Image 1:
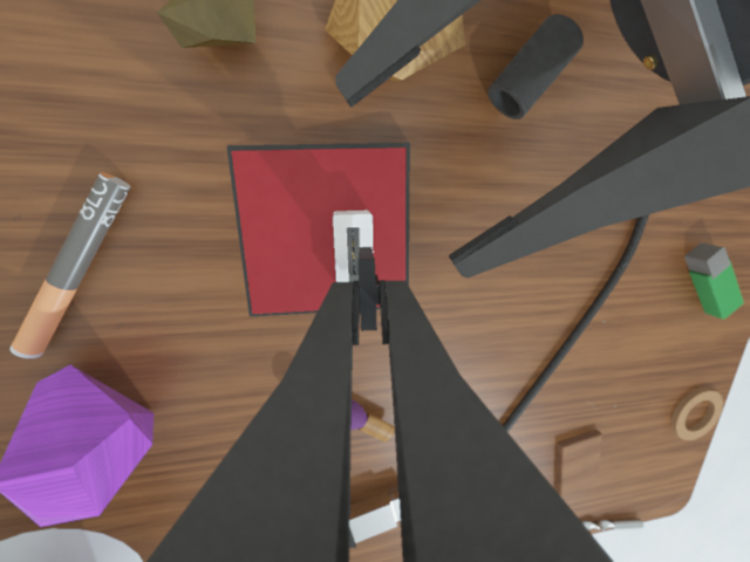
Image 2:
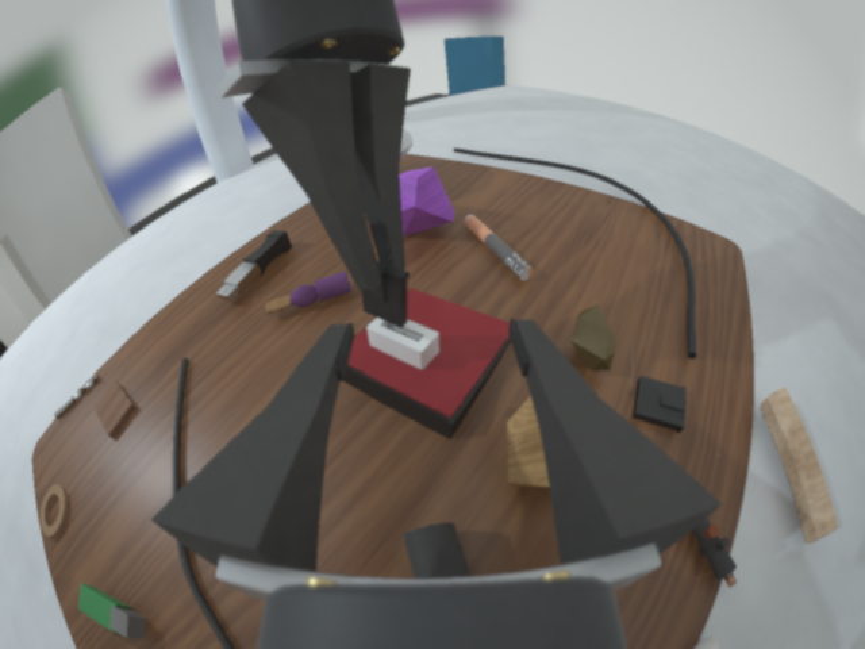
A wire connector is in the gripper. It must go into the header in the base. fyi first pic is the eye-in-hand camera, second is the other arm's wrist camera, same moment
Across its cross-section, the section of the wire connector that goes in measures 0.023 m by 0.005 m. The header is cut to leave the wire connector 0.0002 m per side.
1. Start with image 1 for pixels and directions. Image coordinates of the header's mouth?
(354, 255)
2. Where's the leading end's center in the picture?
(366, 275)
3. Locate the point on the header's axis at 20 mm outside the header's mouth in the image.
(357, 268)
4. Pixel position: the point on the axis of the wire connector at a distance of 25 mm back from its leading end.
(367, 294)
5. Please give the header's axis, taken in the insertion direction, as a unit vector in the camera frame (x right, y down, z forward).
[-0.10, -0.30, 0.95]
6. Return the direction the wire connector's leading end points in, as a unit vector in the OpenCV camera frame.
[-0.04, -0.27, 0.96]
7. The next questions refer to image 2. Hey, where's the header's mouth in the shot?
(401, 330)
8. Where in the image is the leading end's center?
(384, 317)
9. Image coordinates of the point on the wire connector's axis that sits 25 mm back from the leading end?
(382, 271)
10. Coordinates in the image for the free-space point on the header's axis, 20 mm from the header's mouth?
(398, 296)
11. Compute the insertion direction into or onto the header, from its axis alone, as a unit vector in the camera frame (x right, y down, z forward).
[0.02, 0.77, 0.63]
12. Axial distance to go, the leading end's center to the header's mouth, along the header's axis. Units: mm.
8.2 mm
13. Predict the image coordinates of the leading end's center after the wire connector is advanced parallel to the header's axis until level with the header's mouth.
(386, 330)
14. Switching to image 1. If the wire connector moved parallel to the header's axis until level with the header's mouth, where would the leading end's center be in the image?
(364, 269)
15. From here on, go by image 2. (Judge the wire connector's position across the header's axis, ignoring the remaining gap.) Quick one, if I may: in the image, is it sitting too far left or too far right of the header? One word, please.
left
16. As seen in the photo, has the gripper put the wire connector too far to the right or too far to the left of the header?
It has put it too far to the left.
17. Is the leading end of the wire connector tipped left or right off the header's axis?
left
